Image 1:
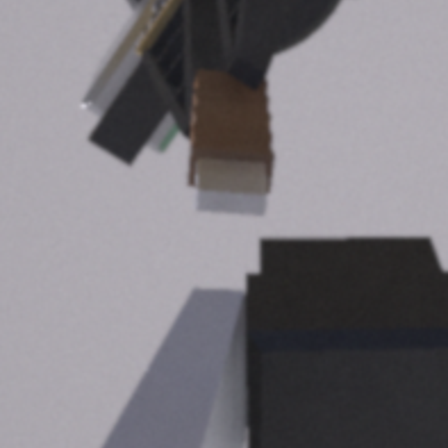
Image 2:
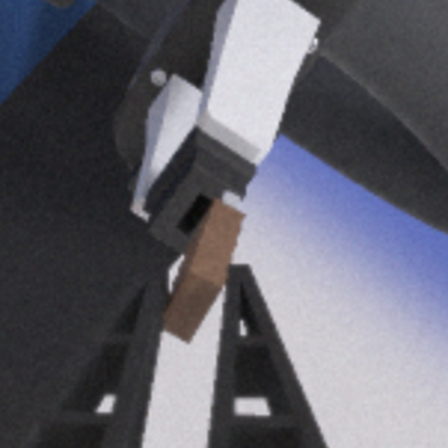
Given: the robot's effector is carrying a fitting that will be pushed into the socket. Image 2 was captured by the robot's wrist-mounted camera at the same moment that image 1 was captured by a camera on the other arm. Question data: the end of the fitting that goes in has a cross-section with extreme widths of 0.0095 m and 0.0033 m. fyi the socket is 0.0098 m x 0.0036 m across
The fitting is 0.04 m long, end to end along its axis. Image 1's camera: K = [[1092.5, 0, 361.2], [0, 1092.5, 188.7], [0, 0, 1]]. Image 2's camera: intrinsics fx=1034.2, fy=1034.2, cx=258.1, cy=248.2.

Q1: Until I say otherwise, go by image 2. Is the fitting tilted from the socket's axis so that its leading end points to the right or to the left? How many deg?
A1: 4° right
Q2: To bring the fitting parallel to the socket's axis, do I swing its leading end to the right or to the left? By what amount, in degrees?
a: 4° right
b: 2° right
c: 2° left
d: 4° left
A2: d
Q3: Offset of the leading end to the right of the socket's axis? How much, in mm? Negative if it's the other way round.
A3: +5.3
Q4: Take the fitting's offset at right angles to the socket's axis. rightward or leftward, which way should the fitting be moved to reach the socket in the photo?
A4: leftward
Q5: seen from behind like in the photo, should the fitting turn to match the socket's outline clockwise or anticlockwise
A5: clockwise
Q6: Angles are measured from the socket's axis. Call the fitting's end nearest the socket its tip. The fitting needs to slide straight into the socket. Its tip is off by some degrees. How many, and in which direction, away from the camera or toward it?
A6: 3 degrees, away from the camera.
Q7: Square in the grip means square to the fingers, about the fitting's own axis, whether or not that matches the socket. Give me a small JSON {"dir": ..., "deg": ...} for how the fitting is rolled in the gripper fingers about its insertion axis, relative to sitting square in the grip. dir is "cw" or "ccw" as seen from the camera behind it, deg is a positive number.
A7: {"dir": "cw", "deg": 29}
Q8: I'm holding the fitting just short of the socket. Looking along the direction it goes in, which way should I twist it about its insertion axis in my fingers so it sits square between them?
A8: Counterclockwise
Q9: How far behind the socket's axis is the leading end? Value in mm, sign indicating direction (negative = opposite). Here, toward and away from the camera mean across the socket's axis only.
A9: -11.8
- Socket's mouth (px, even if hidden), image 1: (343, 287)
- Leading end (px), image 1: (231, 203)
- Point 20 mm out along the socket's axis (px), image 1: (330, 216)
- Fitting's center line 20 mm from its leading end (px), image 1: (230, 139)
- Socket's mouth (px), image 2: (194, 214)
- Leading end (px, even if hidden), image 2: (221, 214)
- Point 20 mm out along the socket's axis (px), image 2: (186, 257)
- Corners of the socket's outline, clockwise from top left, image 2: (200, 192), (214, 201), (188, 236), (174, 227)
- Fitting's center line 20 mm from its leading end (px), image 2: (207, 255)
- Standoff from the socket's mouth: 23.9 mm
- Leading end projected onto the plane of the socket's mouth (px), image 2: (227, 166)
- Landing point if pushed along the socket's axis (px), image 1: (228, 285)
